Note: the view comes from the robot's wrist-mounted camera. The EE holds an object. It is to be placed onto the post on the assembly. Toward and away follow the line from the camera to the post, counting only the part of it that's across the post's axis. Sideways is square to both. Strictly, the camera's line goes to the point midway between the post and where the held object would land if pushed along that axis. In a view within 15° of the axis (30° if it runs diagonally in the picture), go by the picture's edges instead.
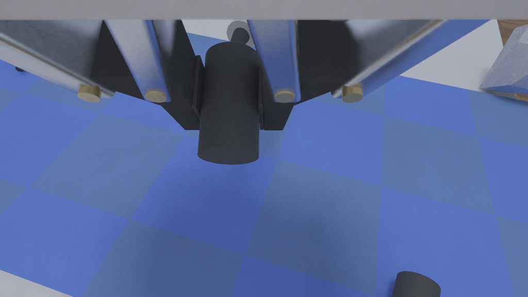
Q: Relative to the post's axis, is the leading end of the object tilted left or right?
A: left

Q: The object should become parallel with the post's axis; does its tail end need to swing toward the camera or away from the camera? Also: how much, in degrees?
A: 12 deg toward
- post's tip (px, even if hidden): (233, 47)
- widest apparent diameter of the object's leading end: 55 px
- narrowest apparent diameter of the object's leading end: 32 px
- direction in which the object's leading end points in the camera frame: [0.01, -0.95, 0.32]
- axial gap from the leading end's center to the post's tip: 5.6 mm
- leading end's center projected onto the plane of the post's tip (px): (238, 49)
